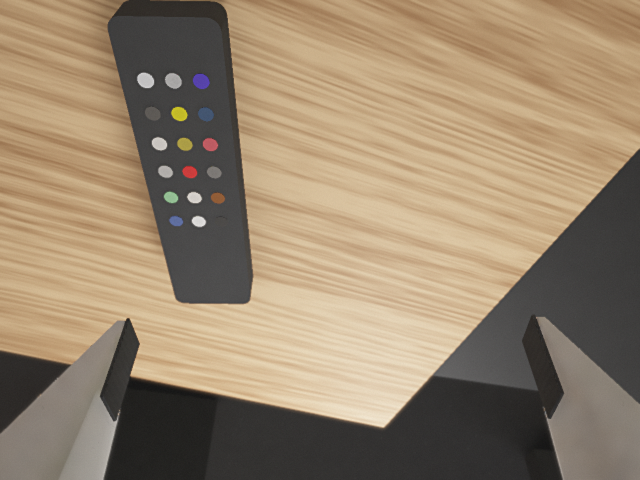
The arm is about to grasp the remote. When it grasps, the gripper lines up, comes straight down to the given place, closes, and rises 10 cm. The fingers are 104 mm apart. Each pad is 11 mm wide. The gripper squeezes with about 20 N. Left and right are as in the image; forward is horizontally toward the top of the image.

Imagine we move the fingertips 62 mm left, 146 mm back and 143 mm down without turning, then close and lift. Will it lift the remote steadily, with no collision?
No.
